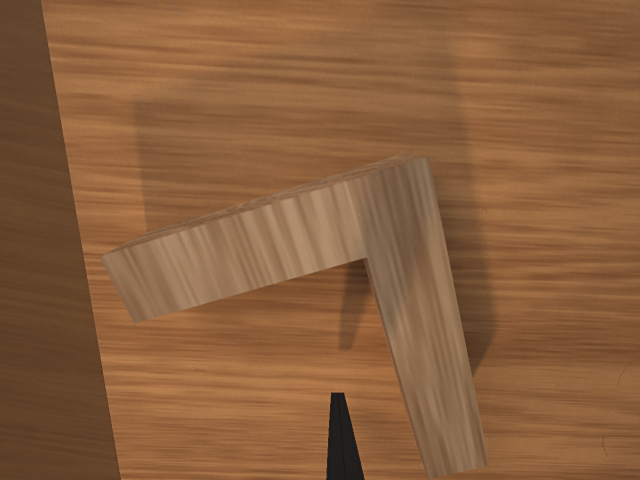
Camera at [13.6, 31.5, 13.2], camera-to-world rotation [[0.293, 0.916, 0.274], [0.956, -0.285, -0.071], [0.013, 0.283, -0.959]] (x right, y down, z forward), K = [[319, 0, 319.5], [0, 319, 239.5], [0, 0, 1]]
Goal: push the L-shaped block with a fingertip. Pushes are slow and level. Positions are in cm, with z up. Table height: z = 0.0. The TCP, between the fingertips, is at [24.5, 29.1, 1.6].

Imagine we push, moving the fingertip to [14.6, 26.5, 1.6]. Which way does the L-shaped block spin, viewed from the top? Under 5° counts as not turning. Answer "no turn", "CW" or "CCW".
CW
